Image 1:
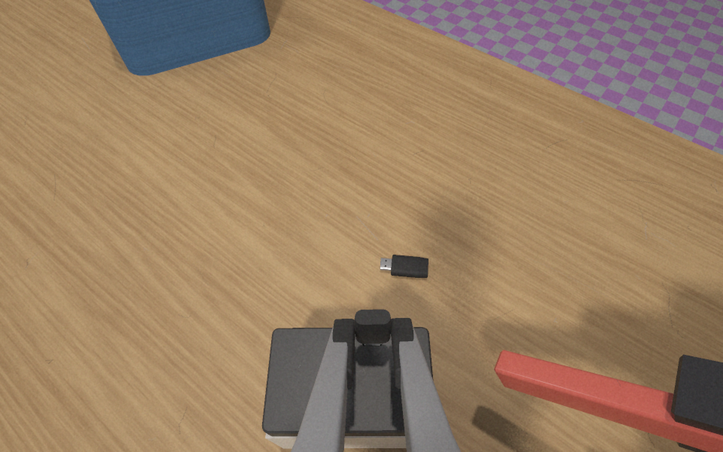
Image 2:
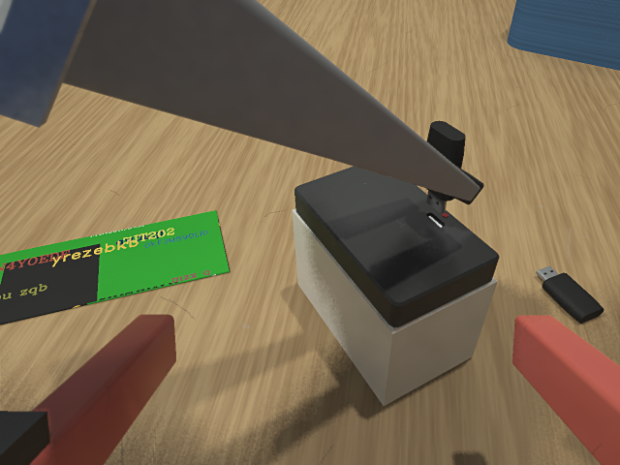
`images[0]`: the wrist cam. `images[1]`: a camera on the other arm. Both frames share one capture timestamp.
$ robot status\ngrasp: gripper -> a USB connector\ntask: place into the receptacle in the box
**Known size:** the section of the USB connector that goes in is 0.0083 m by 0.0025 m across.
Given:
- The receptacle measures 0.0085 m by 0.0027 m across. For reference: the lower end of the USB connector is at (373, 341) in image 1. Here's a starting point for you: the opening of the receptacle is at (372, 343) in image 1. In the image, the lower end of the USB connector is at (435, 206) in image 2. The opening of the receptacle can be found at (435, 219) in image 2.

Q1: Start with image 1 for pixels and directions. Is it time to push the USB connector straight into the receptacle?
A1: No. Shift the USB connector 1.4 mm to the far side. Then slide it straight in.
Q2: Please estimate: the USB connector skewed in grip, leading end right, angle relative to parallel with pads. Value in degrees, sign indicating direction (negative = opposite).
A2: 0
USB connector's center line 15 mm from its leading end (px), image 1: (372, 329)
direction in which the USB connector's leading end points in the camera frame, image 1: [0.03, 0.53, 0.85]
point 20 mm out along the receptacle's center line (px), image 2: (444, 172)
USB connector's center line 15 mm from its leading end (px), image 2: (441, 170)
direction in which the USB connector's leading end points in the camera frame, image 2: [0.05, 0.75, 0.66]
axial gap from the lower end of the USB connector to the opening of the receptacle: 6.7 mm
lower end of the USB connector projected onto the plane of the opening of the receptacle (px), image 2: (433, 221)
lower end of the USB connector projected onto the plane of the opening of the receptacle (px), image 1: (372, 346)
